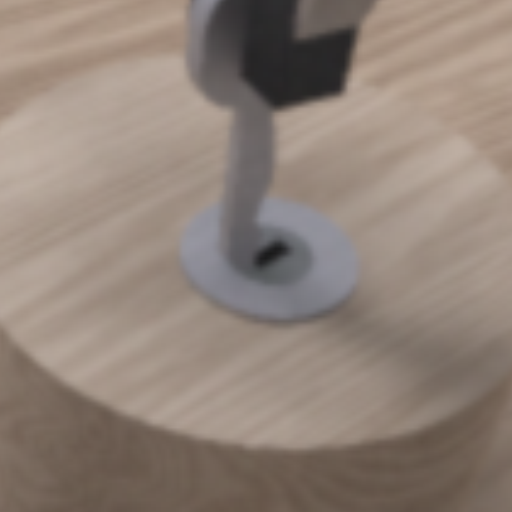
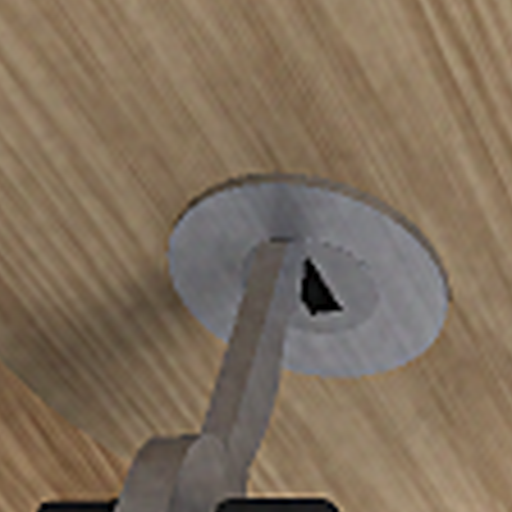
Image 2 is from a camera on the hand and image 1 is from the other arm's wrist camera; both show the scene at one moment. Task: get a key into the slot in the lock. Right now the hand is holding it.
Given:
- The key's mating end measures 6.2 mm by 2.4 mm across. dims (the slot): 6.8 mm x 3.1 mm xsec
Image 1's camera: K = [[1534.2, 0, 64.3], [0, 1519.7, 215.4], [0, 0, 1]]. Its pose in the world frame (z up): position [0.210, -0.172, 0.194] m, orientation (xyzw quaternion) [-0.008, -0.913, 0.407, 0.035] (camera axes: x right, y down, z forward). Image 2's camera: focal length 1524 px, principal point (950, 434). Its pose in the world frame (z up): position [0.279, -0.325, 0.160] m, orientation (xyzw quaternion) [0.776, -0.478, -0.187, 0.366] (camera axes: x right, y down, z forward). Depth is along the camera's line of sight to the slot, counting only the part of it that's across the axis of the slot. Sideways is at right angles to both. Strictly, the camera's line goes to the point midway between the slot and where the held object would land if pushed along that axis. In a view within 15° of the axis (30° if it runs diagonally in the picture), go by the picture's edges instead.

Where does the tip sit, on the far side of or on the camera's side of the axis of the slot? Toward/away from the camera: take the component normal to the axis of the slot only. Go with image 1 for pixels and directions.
camera's side
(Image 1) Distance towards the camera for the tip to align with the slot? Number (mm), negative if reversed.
-3.7
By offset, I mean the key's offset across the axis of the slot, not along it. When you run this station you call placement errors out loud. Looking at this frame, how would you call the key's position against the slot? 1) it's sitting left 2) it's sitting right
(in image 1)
1
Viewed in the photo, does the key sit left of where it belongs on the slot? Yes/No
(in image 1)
Yes
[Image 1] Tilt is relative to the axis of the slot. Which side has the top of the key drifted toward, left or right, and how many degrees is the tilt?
Left, 3°
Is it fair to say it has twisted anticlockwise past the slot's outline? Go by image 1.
No
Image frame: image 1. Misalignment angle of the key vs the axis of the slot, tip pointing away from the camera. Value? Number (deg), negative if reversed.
-1
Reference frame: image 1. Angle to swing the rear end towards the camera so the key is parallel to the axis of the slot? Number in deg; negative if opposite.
1
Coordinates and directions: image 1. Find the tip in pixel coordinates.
(239, 266)
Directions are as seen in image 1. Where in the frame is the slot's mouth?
(269, 254)
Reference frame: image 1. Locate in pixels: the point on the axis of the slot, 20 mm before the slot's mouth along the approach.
(292, 143)
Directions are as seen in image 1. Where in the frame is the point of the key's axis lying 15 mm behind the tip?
(249, 181)
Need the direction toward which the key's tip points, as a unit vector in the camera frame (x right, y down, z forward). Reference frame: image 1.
[-0.01, 0.76, 0.65]
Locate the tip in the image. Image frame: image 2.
(289, 245)
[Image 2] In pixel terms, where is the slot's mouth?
(310, 286)
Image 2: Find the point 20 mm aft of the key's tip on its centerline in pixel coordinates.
(244, 402)
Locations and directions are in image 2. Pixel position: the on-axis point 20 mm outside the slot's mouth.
(259, 446)
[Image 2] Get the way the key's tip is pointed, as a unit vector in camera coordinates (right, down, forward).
[-0.11, -0.73, 0.68]
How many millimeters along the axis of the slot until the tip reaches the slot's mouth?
0.2 mm
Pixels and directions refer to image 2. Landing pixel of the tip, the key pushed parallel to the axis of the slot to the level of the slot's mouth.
(290, 243)
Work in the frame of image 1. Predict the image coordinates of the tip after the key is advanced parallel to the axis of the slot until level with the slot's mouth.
(239, 267)
